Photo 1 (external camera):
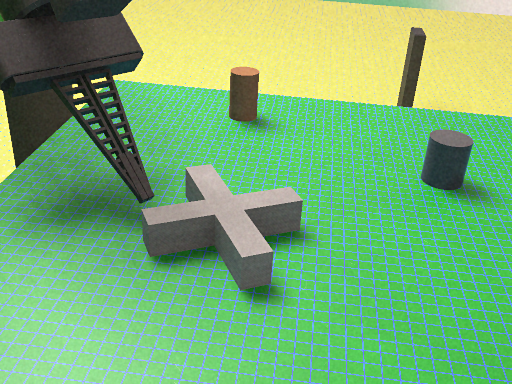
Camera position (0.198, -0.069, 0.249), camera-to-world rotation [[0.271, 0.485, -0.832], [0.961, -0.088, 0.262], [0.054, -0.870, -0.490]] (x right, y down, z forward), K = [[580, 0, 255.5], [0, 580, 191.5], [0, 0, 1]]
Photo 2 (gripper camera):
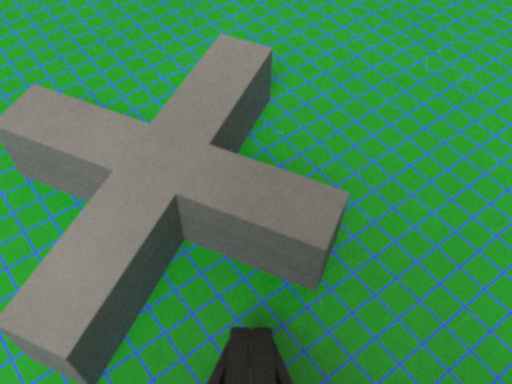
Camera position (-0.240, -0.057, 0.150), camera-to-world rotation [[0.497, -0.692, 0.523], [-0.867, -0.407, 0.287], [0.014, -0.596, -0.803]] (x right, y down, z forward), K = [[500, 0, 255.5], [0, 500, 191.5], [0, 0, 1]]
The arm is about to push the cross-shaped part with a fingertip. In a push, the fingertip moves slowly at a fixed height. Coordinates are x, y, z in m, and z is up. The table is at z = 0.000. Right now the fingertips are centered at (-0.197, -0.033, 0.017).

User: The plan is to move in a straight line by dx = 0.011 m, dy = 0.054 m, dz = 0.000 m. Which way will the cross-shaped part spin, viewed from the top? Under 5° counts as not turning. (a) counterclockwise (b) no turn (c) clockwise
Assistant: c
